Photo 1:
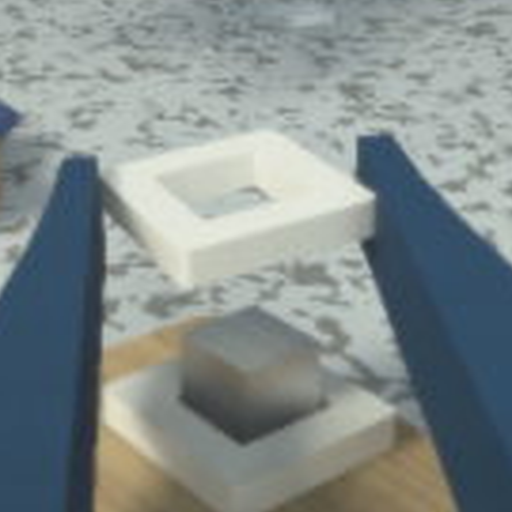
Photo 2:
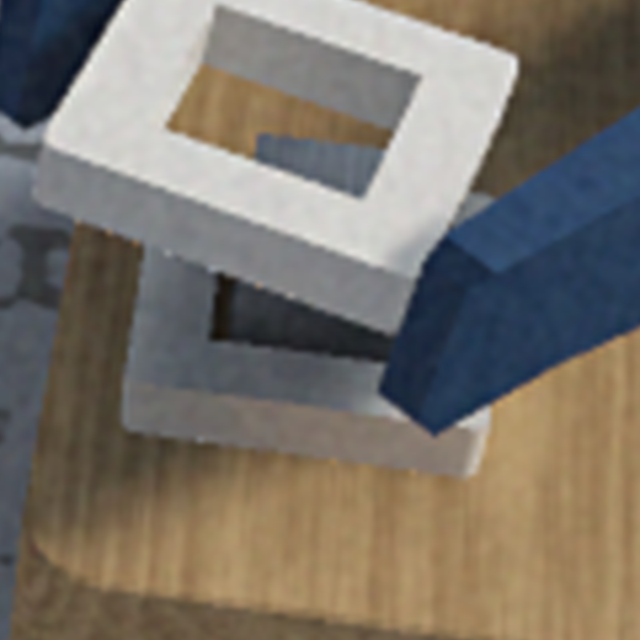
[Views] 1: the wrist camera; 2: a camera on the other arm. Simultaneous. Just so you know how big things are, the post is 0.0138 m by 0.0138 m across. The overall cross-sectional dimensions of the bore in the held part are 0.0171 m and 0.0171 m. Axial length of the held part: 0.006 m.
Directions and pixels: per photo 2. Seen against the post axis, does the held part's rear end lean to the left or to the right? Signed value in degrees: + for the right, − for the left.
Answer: 6

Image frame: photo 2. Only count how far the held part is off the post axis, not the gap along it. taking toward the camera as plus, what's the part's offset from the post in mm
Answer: +11.7 mm

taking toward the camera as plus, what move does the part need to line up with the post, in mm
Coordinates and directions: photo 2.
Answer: -11.7 mm

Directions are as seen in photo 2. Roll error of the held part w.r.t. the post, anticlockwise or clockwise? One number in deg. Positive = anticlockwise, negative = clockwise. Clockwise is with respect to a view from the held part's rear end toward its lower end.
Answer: -13

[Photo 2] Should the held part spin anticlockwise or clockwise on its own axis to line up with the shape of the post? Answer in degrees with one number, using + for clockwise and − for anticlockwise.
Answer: -13

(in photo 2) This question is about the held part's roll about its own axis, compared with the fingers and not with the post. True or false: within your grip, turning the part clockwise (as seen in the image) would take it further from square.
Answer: False

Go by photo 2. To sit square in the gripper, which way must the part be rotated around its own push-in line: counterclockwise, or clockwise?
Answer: It must be rotated clockwise, by 24 degrees.
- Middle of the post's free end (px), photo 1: (250, 336)
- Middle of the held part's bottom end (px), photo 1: (232, 220)
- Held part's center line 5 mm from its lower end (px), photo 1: (230, 189)
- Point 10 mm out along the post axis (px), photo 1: (252, 271)
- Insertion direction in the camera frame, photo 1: [0.00, 0.93, 0.37]
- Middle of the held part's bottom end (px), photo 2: (270, 158)
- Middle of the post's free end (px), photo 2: (334, 195)
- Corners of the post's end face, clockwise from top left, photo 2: (257, 132), (421, 153), (415, 260), (245, 238)
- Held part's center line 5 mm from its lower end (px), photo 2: (285, 108)
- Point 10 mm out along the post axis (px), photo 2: (353, 99)
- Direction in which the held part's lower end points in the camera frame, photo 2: [-0.12, 0.66, 0.74]
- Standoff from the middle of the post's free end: 12.1 mm
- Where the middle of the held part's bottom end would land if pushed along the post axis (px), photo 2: (250, 275)
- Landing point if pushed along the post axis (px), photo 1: (229, 294)

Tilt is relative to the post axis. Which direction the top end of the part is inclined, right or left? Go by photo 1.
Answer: It is inclined to the left.

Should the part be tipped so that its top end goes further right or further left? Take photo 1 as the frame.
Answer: right
